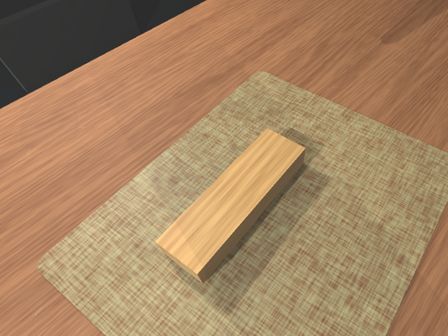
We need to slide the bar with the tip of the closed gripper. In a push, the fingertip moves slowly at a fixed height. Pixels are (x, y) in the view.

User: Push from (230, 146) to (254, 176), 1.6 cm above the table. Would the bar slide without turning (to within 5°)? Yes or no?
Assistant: No
